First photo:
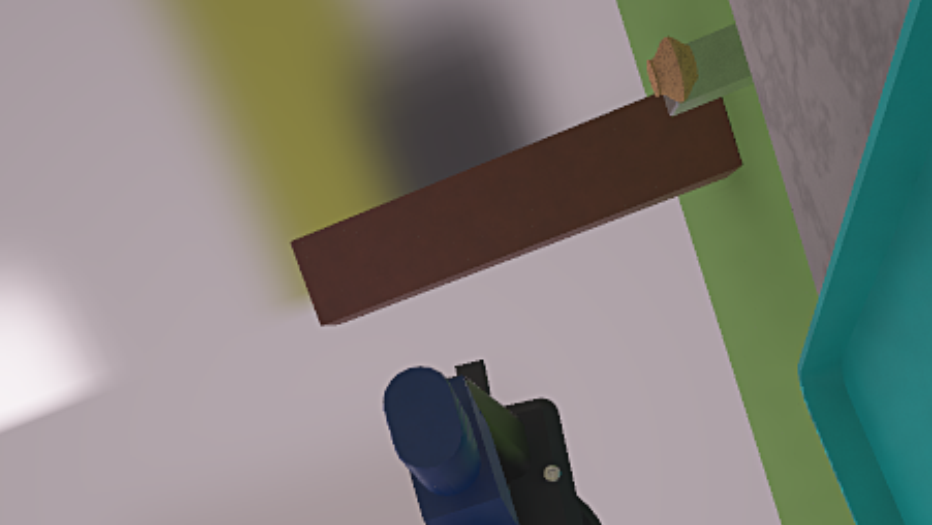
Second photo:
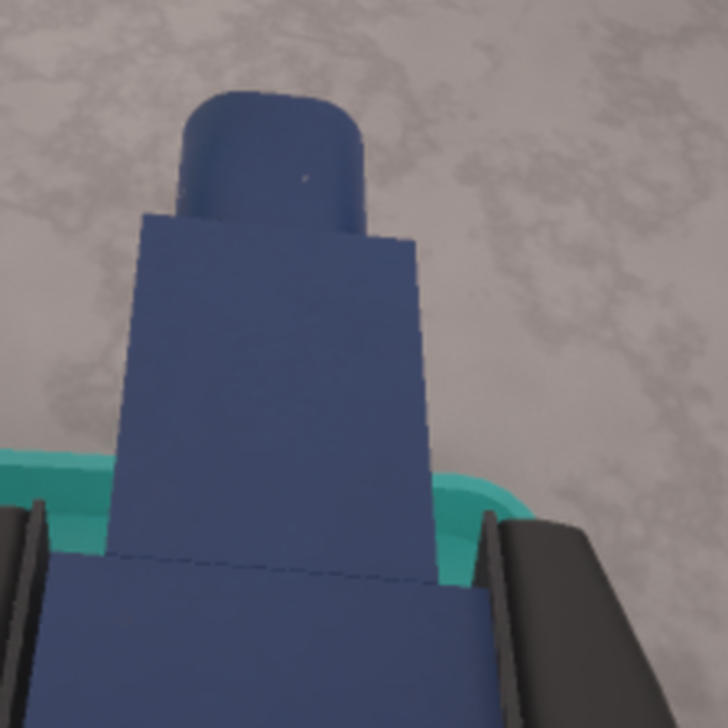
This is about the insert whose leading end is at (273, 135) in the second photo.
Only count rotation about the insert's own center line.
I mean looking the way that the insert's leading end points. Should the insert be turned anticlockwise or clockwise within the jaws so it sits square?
Anticlockwise
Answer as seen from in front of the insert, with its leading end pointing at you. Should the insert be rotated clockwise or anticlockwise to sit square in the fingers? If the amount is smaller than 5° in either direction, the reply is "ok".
Clockwise
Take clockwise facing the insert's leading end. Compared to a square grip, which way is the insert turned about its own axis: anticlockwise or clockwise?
Anticlockwise
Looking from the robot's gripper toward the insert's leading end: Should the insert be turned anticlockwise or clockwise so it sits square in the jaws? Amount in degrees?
Anticlockwise, 6°
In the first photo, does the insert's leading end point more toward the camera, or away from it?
Toward
